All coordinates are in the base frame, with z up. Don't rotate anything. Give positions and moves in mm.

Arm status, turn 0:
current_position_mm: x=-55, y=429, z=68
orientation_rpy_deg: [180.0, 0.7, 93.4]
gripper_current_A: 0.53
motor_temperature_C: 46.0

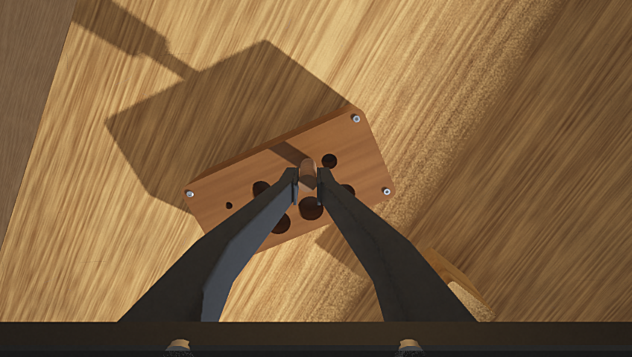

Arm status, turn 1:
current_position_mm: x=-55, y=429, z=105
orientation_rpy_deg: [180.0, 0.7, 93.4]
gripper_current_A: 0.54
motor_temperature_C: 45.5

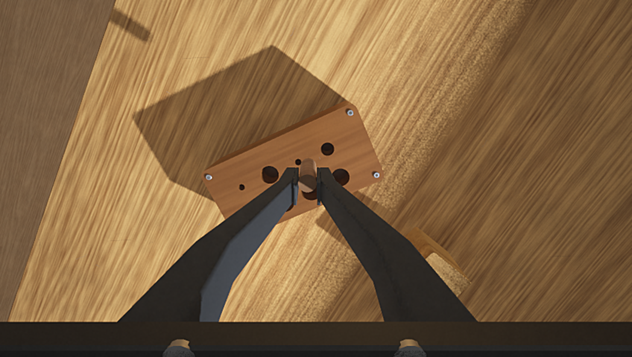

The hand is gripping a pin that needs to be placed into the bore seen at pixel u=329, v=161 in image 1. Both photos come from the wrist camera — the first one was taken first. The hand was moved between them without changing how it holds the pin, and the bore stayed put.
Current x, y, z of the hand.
x=-55, y=429, z=105

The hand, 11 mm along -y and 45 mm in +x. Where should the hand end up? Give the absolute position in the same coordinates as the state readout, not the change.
x=-10, y=418, z=105
